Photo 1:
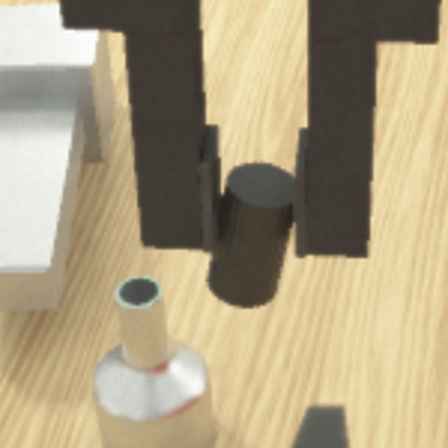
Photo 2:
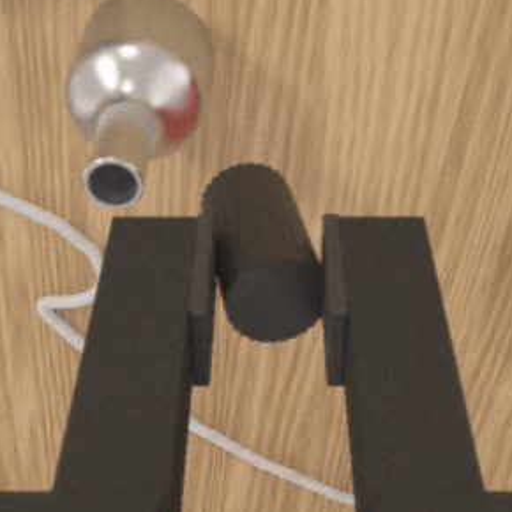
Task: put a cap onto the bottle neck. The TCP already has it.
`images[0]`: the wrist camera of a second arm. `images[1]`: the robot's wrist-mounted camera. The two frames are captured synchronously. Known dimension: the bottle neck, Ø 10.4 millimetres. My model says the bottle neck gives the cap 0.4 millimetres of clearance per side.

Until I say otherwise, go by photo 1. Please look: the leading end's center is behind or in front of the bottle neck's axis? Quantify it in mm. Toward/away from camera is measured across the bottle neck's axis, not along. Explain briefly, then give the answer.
Photo 1: leading end at [241, 284], bottle neck at [138, 291]
Photo 2: leading end at [246, 202], bottle neck at [113, 184]
Let g be the gap along the axis, d the offset away from photo 1's camera, and s the offset to the right in photo 1
s ≈ 22.1 mm
In photo 1 it looks -1.5 mm out along the axis: 0.73 g + 0.68 d - 0.03 s = -1.5
In photo 2 it looks -2.8 mm out along the axis: 0.59 g - 0.71 d - 0.39 s = -2.8
Solving: g = 3.7 mm, d = -5.2 mm
Answer: in front, 5.2 mm
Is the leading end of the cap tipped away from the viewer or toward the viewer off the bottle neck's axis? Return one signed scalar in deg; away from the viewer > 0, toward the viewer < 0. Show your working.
Leading end at [241, 284]
20 mm back along its center line: [257, 212]
If it were straight, that would be at [236, 213]
The difference has a component of 1.3 px away from the viewer
At about 3.17 px/mm, that's 1.3 / 3.17 = 0.4 mm
Its back end leans asin(0.4 / 20) = 1° that way, so its leading end points toward the viewer
Answer: -1
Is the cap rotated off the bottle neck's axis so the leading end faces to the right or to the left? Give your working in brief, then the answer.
Leading end at [241, 284]
20 mm back along its center line: [257, 212]
If it were straight, that would be at [236, 213]
The difference has a component of 21.0 px to the right
At about 4.89 px/mm, that's 21.0 / 4.89 = 4.3 mm
Its back end leans asin(4.3 / 20) = 12° that way, so its leading end points to the left
Answer: left
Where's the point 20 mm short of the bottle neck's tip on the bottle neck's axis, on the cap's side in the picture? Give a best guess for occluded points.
[129, 221]
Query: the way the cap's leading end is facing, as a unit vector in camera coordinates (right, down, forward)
[-0.18, 0.74, 0.65]
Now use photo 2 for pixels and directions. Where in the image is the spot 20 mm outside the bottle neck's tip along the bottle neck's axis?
[93, 259]
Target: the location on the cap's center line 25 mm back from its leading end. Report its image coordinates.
[274, 292]
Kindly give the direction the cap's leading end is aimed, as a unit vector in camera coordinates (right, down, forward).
[-0.18, -0.56, 0.81]
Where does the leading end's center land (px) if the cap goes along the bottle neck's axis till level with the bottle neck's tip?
[247, 190]
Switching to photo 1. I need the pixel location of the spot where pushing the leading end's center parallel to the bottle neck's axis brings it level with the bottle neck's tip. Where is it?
[242, 296]
